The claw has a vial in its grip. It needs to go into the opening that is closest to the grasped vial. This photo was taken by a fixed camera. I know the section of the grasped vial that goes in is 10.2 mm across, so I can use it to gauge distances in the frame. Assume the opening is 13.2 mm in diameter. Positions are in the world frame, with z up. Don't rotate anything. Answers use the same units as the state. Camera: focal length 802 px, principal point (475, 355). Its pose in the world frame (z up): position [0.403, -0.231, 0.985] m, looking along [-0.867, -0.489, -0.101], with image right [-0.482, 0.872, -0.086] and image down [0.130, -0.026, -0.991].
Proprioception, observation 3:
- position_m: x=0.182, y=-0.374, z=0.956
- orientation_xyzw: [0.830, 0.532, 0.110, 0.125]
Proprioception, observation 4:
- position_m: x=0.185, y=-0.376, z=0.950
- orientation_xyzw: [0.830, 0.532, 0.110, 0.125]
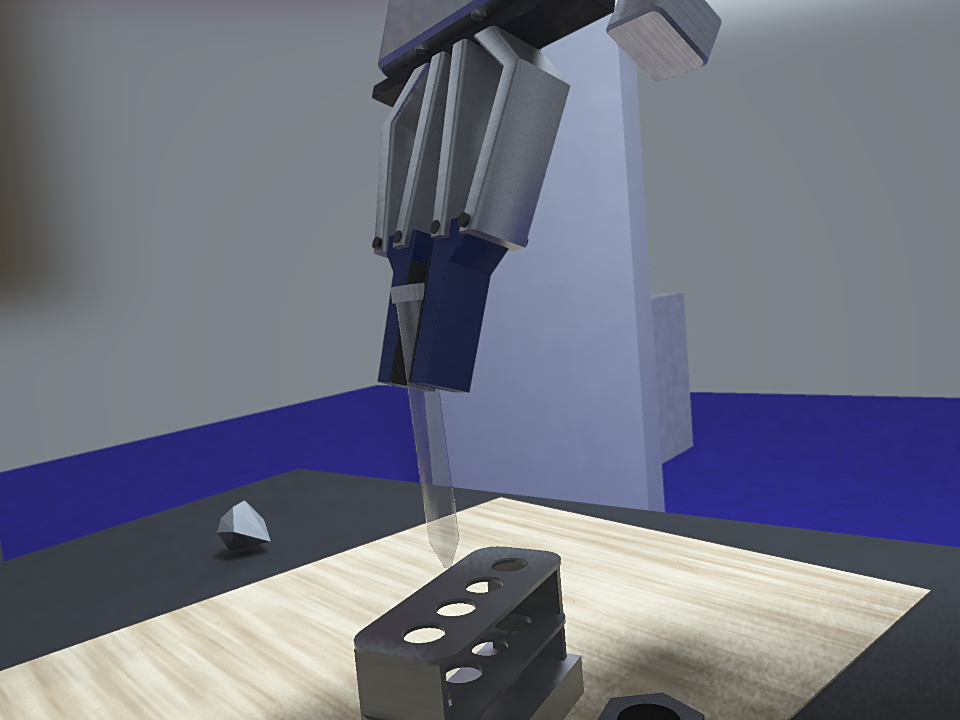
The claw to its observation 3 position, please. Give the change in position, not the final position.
x=-0.003, y=0.002, z=0.006

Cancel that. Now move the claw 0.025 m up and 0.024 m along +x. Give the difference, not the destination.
x=0.024, y=0.000, z=0.025

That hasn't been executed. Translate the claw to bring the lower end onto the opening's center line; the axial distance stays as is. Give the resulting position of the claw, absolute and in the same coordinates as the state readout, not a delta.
x=0.183, y=-0.375, z=0.950
